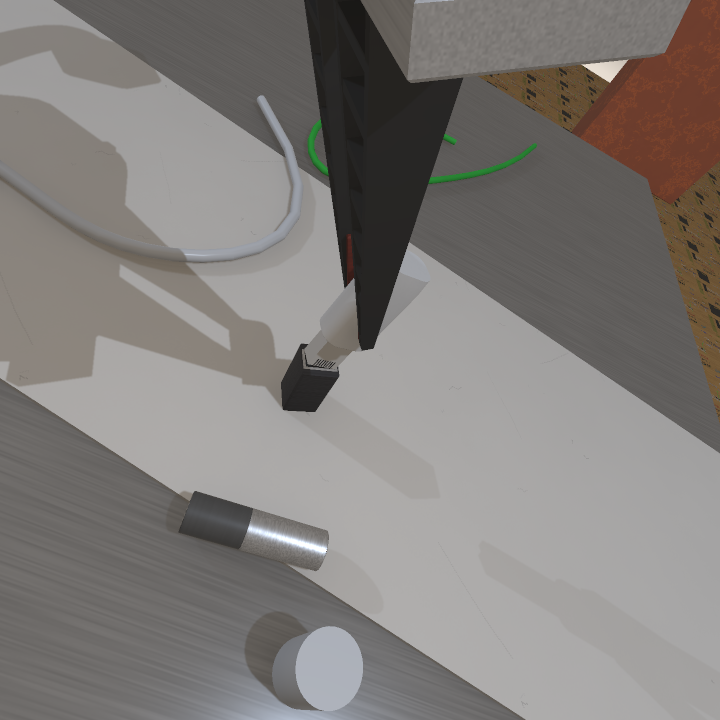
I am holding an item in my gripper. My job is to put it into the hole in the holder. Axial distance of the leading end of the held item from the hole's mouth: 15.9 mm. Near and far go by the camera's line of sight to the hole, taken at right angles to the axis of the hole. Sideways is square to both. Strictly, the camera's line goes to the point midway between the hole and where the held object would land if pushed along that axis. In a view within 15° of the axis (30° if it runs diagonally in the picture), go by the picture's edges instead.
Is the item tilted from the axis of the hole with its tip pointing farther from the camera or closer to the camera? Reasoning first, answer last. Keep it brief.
Tip at (319, 359)
50 mm back along its center line: (406, 263)
If it were straight, that would be at (376, 263)
The difference has a component of 19.9 px farther from the camera
At about 2.15 px/mm, that's 19.9 / 2.15 = 9.3 mm
Its top leans asin(9.3 / 50) = 11° that way, so its tip points closer to the camera
Answer: closer
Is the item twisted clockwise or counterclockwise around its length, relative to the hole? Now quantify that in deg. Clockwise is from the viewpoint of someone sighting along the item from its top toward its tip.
counterclockwise, 4 degrees
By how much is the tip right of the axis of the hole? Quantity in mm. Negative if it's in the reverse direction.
-0.2
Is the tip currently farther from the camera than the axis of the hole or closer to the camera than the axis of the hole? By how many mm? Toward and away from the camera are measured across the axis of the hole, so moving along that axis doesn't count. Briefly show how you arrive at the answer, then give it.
Tip at (319, 359), hole at (319, 360)
Gap along the axis ≈ 15.9 mm
Pushed straight in, it lands at (306, 381)
Its miss has a component of 25.2 px closer to the camera
Scale that way ≈ 2.04 px/mm
Offset = 25.2 / 2.04 = 12.4 mm
Answer: closer, 12.4 mm
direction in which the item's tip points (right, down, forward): [-0.57, 0.57, 0.60]
